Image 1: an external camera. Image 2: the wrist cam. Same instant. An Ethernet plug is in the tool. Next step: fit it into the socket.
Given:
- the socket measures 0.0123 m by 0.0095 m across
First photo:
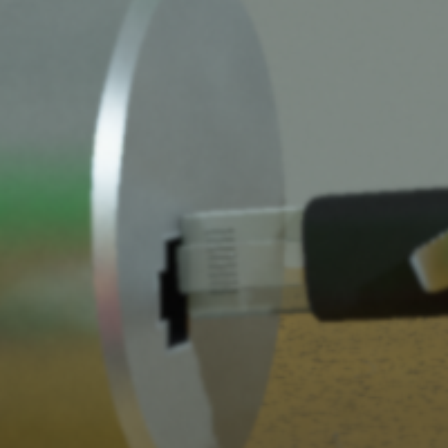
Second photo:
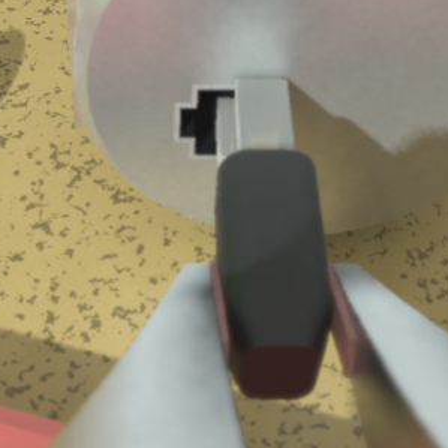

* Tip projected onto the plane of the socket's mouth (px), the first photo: (189, 265)
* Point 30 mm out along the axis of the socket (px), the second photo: (230, 295)
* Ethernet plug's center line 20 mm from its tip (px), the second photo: (266, 216)
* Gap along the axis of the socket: 0.5 mm
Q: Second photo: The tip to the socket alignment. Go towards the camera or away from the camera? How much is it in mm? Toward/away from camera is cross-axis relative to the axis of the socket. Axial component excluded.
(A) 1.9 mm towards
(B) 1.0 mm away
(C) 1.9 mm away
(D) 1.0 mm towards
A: C
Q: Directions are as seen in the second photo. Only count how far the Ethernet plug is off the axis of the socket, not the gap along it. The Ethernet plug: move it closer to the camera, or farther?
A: Farther
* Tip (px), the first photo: (193, 265)
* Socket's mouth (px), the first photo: (176, 291)
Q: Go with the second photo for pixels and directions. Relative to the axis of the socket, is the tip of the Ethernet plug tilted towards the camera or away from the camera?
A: Away
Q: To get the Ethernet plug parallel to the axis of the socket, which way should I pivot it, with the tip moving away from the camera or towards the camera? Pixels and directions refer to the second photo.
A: Towards
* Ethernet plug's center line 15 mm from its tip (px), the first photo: (318, 258)
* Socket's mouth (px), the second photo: (222, 123)
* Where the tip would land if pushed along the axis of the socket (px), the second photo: (257, 109)
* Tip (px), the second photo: (257, 112)
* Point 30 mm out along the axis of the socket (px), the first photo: (435, 294)
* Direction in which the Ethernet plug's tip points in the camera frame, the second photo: [0.02, -0.76, 0.65]
